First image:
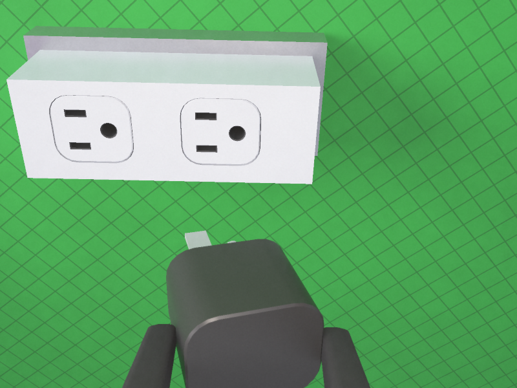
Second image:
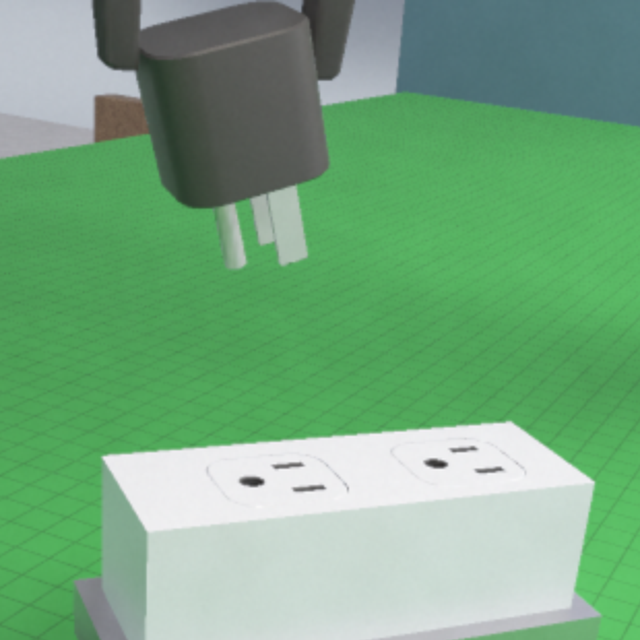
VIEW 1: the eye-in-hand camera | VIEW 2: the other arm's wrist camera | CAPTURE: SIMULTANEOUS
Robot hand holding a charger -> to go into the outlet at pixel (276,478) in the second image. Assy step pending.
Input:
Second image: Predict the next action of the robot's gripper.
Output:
Tilt the charger's rear end 13.0° right and 10.7° farther from the camera, pivoting on its tip. Move the charger 6.5 mm right and 16.7 mm closer to the camera. Then slide it straight in.
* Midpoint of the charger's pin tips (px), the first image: [212, 249]
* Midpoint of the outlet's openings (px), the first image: [220, 133]
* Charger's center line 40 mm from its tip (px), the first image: [246, 334]
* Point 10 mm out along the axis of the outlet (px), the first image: [219, 145]
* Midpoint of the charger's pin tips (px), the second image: [261, 258]
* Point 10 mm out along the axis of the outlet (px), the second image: [279, 437]
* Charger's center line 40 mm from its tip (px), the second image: [225, 72]
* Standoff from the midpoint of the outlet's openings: 44.9 mm
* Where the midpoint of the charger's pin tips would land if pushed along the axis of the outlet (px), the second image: [250, 447]
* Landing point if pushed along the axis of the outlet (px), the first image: [221, 176]
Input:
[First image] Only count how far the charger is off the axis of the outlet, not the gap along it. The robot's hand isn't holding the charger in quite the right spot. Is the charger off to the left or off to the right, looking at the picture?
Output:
It's off to the right.
